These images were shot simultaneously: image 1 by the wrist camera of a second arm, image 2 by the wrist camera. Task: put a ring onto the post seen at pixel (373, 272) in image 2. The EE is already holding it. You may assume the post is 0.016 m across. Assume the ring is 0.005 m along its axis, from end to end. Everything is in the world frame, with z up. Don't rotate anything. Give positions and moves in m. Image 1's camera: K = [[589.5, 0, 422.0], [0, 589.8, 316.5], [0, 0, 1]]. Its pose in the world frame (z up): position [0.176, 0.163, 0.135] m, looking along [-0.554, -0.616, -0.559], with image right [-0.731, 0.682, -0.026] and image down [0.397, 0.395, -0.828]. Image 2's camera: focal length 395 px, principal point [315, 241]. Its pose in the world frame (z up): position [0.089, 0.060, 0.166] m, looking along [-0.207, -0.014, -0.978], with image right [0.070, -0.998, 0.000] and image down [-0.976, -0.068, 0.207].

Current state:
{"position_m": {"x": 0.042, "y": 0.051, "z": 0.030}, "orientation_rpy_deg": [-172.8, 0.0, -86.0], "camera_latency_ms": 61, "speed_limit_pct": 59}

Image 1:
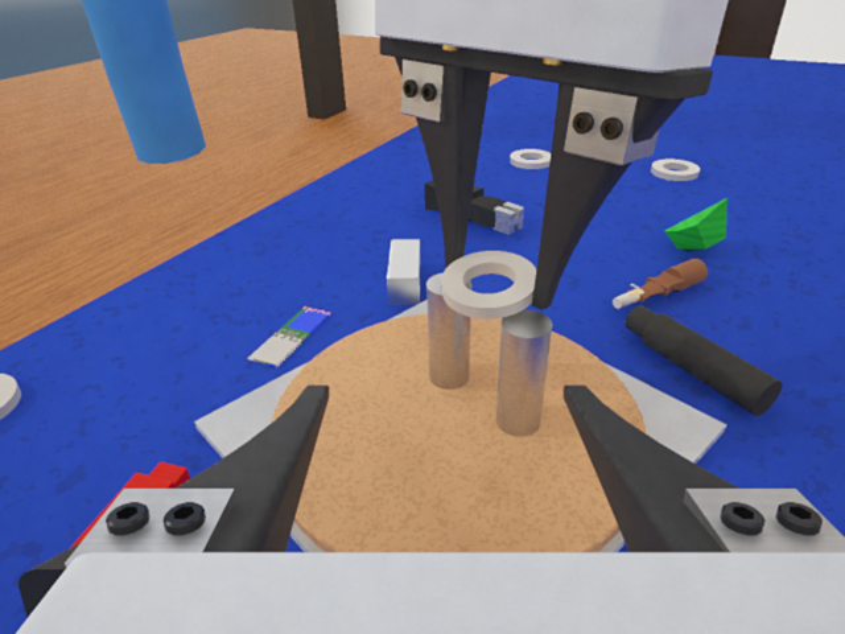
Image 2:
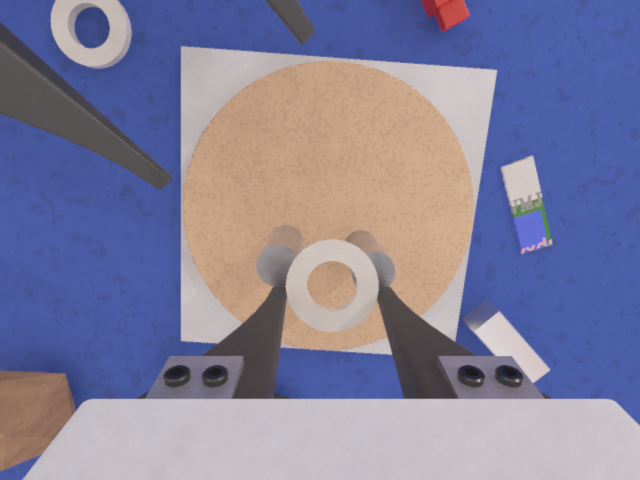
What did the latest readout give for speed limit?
59%
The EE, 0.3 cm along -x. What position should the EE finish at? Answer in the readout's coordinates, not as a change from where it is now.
{"x": 0.039, "y": 0.051, "z": 0.030}
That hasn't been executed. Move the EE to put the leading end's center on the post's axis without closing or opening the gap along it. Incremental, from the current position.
{"x": 0.005, "y": -0.015, "z": 0.000}
